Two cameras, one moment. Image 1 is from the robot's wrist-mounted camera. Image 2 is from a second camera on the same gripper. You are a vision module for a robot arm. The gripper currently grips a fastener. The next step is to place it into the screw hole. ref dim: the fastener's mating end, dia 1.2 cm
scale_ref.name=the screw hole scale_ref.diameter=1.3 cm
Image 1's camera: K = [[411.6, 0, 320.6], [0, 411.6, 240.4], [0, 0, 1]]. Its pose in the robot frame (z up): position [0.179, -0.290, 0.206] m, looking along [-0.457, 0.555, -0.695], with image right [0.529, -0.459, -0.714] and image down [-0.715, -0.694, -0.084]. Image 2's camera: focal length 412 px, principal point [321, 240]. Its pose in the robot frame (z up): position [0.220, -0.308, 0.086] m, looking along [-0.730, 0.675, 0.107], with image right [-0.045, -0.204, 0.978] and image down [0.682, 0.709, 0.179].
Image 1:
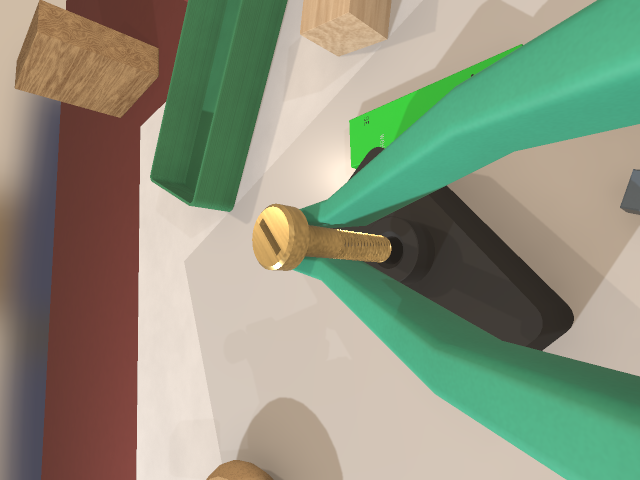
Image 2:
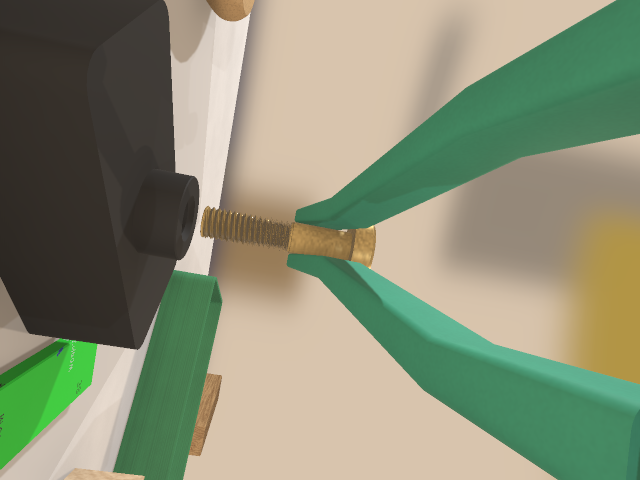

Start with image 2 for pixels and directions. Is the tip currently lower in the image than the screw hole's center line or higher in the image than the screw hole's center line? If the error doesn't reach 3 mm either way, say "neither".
neither
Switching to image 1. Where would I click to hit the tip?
[381, 249]
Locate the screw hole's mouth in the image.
[388, 250]
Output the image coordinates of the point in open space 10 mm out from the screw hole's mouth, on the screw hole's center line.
[374, 248]
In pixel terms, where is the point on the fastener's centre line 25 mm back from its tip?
[343, 244]
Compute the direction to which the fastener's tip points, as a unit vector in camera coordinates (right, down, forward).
[0.71, 0.08, 0.70]
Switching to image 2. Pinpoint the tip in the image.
[204, 221]
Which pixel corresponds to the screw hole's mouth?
[188, 218]
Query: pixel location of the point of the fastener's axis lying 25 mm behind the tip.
[272, 233]
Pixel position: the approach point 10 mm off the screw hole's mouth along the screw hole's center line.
[216, 223]
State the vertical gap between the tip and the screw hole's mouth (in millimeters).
5.6
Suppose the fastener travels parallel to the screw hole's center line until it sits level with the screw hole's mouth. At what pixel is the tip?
[188, 218]
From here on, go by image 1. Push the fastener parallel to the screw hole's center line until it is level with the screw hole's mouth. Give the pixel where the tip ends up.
[388, 250]
